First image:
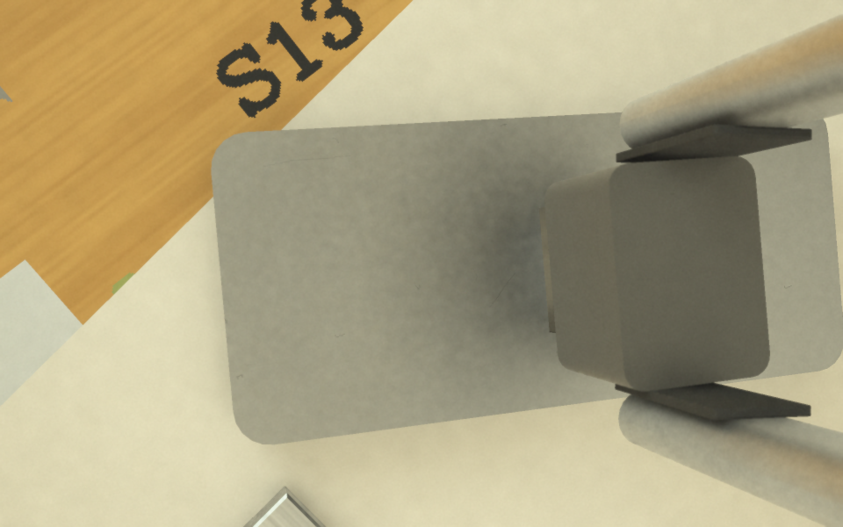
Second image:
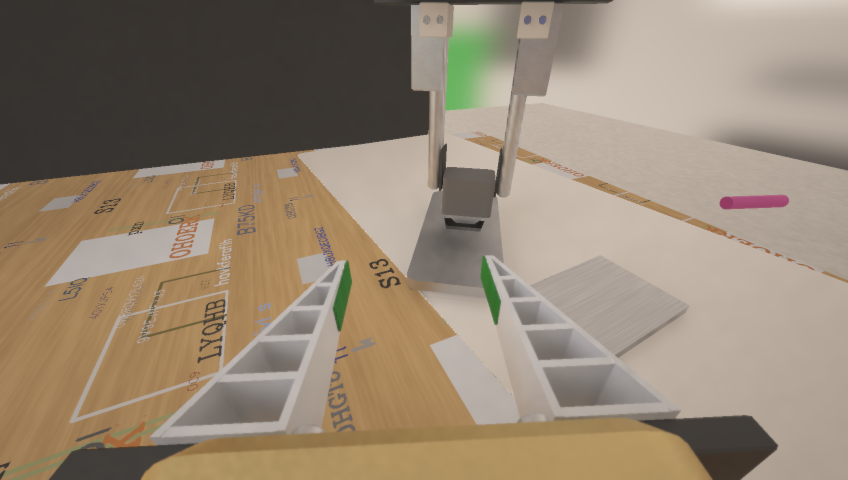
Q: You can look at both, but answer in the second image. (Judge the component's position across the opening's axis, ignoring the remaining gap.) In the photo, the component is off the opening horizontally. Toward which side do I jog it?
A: The left side
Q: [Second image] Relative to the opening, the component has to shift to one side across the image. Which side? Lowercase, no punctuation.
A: left
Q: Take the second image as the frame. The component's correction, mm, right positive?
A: -1 mm
